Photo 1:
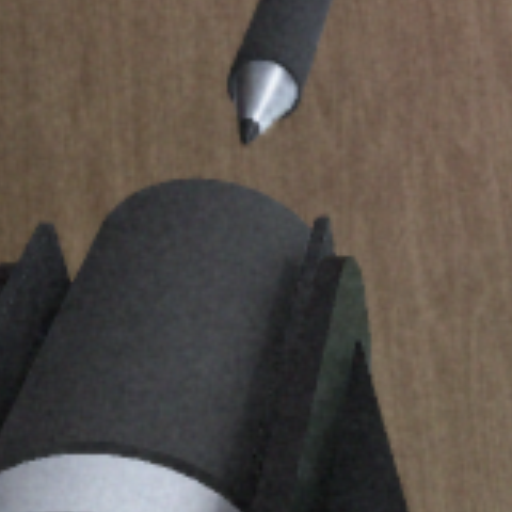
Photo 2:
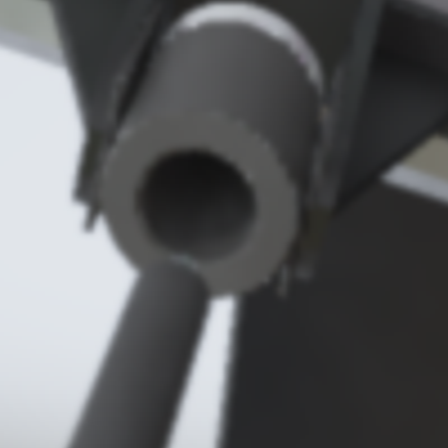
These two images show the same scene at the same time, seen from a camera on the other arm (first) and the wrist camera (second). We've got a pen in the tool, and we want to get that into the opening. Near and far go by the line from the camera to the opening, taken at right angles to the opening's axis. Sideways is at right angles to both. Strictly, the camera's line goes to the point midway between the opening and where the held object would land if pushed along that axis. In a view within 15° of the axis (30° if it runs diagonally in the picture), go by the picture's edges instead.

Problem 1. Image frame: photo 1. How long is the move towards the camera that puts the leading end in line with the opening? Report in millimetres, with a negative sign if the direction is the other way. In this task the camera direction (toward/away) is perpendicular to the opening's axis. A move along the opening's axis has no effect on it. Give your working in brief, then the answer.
Photo 1: leading end at [244, 142], opening at [216, 280]
Photo 2: leading end at [186, 255], opening at [198, 208]
Let g be the gap along the axis, d the offset away from photo 1's camera, and s the offset to the right in photo 1
s ≈ -2.1 mm
In photo 1 it looks 16.6 mm out along the axis: 0.61 g - 0.79 d - 0.01 s = 16.6
In photo 2 it looks 5.7 mm out along the axis: 0.38 g + 0.81 d + 0.45 s = 5.7
Solving: g = 23.5 mm, d = -2.8 mm
Answer: -2.8
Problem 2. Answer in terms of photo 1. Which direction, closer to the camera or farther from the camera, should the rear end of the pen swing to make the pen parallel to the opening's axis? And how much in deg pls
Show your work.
Leading end at [244, 142]
30 mm back along its center line: [285, 29]
If it were straight, that would be at [284, 31]
The difference has a component of 2.1 px closer to the camera
At about 6.63 px/mm, that's 2.1 / 6.63 = 0.3 mm
Its rear end leans asin(0.3 / 30) = 1° that way, so its leading end points farther from the camera
Answer: farther, 1°
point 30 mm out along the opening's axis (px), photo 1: [264, 140]
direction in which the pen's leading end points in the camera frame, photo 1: [0.01, 0.63, -0.78]
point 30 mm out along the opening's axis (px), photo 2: [166, 301]
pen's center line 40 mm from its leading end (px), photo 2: [135, 401]
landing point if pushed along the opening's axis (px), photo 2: [210, 185]
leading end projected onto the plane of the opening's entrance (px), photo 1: [203, 254]
